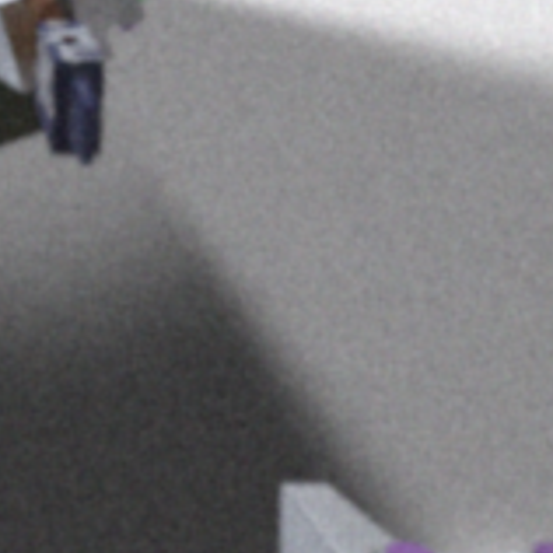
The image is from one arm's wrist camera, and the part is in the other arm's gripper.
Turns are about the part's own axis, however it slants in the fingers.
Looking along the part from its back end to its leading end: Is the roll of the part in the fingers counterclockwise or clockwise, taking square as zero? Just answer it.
Counterclockwise
